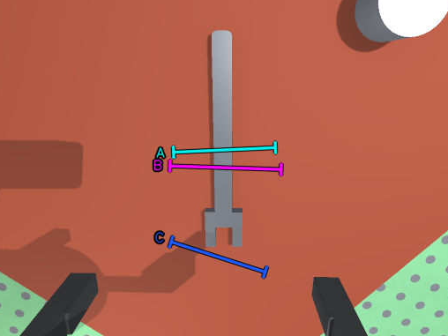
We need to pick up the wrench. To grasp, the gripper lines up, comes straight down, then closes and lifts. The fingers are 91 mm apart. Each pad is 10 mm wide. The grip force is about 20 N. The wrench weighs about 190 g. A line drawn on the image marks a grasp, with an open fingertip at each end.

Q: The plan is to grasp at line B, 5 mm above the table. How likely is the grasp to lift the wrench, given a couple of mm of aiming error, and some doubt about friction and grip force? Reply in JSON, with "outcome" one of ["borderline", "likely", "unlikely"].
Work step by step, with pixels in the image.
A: Open fingertips: (170, 165) and (281, 169)
Way in: clear.
The fingers overlap it by 3 mm from their tips.
Width at the pads: 14 mm
Once gripped, the pads press on it head-on.
Weight: about 190 g
Center of mass: (223, 158), 7 mm horizontally from the middle of where it's gripped
The pads can hold that.
Answer: {"outcome": "likely"}
